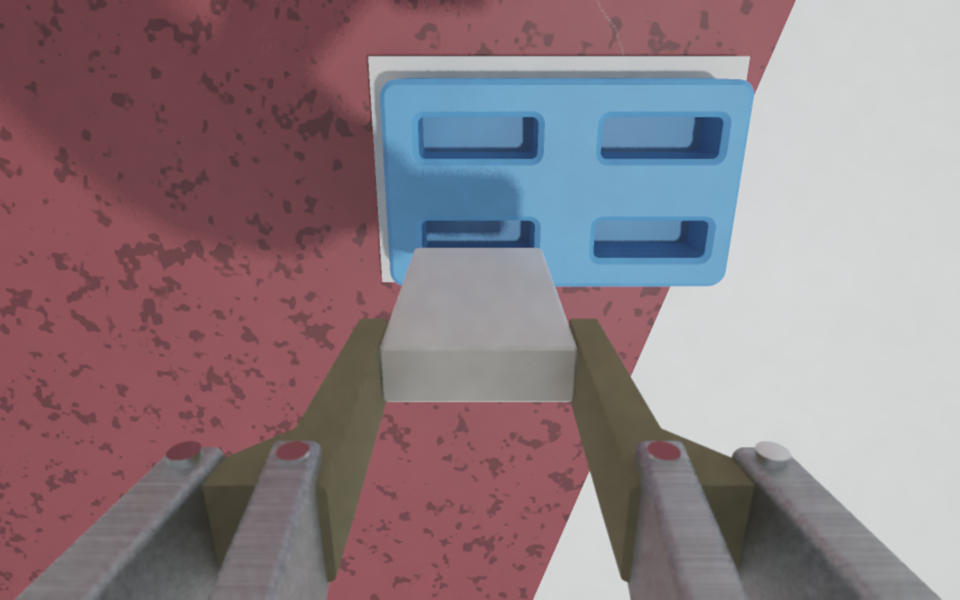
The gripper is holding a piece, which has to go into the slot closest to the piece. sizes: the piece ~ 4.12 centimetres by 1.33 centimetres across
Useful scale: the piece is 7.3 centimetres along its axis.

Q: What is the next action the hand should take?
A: It's lined up and straight, so push it straight in.
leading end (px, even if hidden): (478, 267)
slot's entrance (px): (478, 240)
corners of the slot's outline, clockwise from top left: (420, 221), (535, 221), (534, 259), (422, 259)
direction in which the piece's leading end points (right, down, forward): [0.00, -0.36, 0.93]
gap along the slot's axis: 31.6 mm
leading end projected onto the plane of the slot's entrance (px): (478, 240)
